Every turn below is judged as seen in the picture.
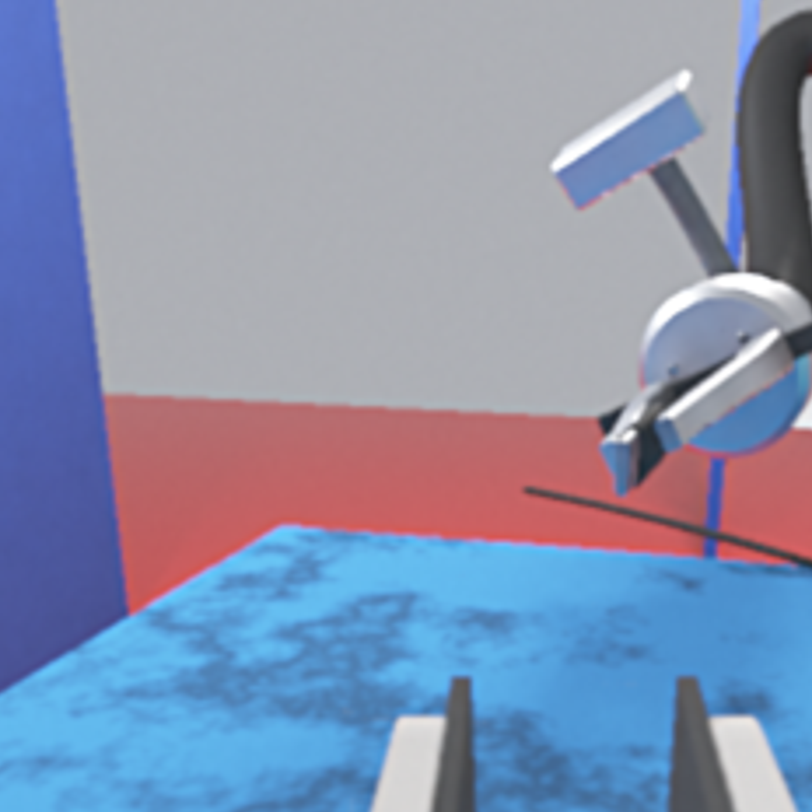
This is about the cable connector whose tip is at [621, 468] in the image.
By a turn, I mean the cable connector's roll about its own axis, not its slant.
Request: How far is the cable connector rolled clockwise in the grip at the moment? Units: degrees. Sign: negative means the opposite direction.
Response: 28
